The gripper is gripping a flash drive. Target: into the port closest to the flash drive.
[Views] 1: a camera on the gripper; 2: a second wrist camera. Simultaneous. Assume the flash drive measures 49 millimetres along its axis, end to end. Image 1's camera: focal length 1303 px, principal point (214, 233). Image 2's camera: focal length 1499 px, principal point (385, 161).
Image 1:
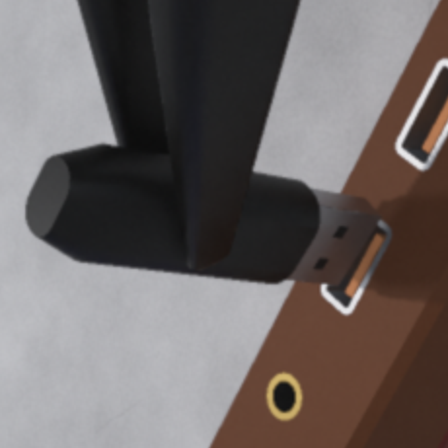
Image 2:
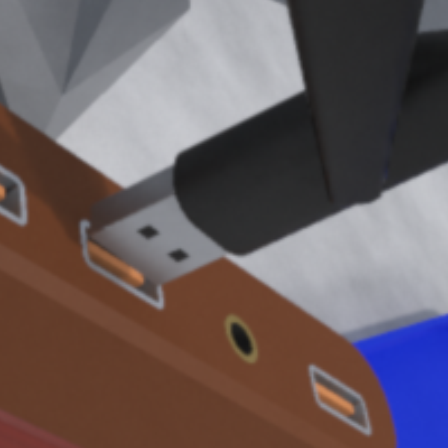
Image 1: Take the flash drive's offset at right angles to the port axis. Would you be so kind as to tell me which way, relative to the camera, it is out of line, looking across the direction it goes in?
Toward the camera

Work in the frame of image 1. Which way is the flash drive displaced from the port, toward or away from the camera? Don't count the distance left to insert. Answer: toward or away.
toward

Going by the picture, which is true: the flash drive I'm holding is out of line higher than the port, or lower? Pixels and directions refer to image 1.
higher

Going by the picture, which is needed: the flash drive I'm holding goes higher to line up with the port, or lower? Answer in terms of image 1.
lower

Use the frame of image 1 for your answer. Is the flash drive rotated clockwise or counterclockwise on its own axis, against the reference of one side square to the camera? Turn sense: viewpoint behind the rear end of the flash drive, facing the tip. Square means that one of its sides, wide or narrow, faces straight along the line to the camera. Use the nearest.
Clockwise

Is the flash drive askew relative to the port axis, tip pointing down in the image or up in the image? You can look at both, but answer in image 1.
Down

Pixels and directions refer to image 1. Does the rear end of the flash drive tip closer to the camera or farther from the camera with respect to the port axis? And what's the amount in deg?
Farther, 5°

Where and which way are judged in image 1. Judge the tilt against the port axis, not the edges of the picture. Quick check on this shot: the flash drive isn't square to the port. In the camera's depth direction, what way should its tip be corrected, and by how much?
Away from the camera, 5°

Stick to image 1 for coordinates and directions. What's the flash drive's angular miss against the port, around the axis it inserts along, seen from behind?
5 degrees clockwise
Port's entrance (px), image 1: (355, 262)
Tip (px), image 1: (351, 242)
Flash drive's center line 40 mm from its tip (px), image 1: (111, 206)
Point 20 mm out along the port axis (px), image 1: (255, 256)
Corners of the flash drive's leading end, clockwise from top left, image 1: (365, 197), (383, 216), (338, 287), (321, 266)
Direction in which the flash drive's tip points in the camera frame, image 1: [0.76, 0.11, 0.64]
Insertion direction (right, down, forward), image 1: [0.71, 0.05, 0.70]
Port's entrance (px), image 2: (122, 265)
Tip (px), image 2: (123, 247)
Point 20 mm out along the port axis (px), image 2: (263, 183)
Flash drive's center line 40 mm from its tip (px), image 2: (428, 100)
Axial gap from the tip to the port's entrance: 2.5 mm
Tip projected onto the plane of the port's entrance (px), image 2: (106, 257)
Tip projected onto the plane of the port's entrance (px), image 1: (363, 243)
